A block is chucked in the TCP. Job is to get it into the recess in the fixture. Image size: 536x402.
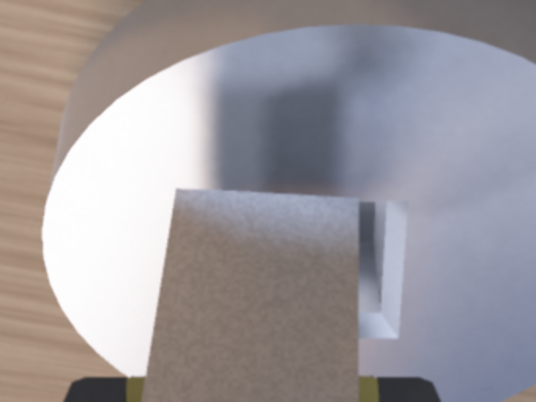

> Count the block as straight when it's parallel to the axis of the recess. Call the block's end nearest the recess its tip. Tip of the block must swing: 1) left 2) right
1

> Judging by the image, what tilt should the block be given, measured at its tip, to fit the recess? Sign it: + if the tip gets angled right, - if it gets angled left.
-4.1°

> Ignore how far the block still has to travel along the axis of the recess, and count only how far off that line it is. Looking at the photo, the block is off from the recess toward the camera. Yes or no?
Yes

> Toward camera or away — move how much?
12 mm away from the camera.

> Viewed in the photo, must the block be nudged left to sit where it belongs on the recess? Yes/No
No
